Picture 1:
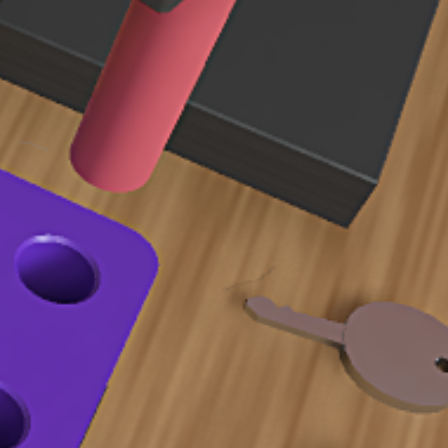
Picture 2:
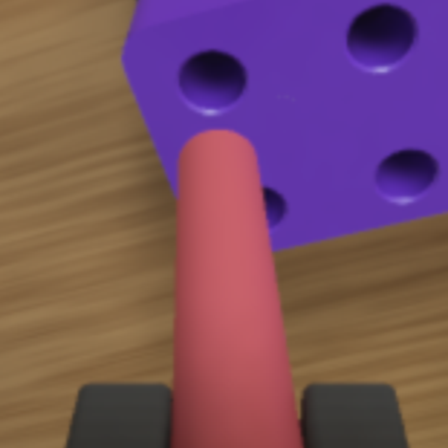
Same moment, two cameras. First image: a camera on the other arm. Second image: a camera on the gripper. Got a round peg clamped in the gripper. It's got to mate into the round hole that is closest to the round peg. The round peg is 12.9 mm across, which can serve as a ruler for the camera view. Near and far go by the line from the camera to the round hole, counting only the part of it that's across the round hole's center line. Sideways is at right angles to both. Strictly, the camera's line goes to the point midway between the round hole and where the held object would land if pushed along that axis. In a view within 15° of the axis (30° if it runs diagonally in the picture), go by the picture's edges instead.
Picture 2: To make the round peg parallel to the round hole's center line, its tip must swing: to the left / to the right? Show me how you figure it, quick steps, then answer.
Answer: Tip at (217, 163)
30 mm back along its center line: (227, 306)
If it were straight, that would be at (217, 305)
The difference has a component of 10.0 px to the right
At about 8.2 px/mm, that's 10.0 / 8.2 = 1.2 mm
Its back end leans asin(1.2 / 30) = 2° that way, so its tip points to the left
So: Right
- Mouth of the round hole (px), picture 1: (57, 269)
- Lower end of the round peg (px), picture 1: (110, 160)
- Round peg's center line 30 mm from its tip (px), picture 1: (173, 20)
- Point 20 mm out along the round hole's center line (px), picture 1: (95, 191)
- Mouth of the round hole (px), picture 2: (212, 82)
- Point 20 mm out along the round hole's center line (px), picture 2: (211, 136)
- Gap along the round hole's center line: 28.4 mm
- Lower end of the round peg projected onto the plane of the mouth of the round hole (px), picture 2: (217, 81)
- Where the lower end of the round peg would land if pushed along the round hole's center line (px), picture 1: (54, 273)
